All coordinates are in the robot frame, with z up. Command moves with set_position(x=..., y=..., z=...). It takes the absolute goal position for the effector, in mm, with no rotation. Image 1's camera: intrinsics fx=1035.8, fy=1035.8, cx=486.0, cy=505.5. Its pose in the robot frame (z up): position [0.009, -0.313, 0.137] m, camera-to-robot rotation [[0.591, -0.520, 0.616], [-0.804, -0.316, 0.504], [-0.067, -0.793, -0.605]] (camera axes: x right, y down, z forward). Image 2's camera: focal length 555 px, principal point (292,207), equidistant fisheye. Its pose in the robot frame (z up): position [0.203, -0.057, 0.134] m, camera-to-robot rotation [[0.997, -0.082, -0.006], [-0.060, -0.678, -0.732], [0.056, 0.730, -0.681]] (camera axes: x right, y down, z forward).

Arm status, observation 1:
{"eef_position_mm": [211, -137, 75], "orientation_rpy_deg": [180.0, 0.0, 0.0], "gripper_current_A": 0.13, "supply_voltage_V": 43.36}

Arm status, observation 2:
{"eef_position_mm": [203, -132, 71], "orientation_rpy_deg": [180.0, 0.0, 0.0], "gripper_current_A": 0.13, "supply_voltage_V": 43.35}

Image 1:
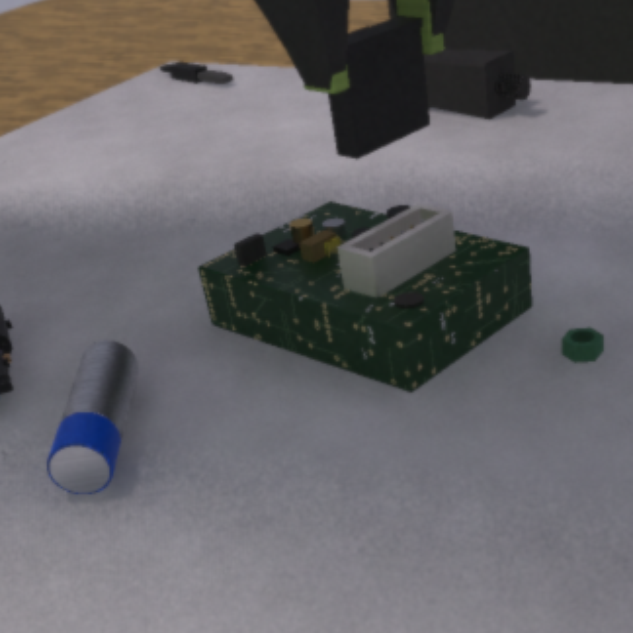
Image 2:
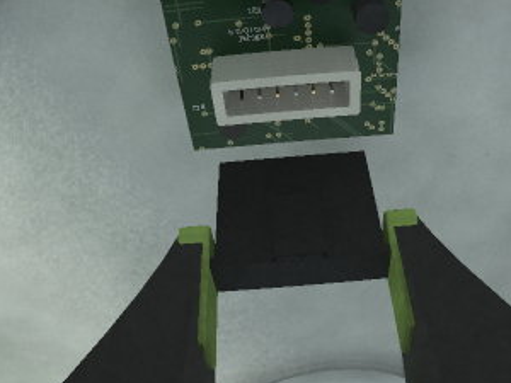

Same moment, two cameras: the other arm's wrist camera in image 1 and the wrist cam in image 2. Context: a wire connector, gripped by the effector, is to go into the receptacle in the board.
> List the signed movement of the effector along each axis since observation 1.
[-8, 5, -4]
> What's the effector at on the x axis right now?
203 mm
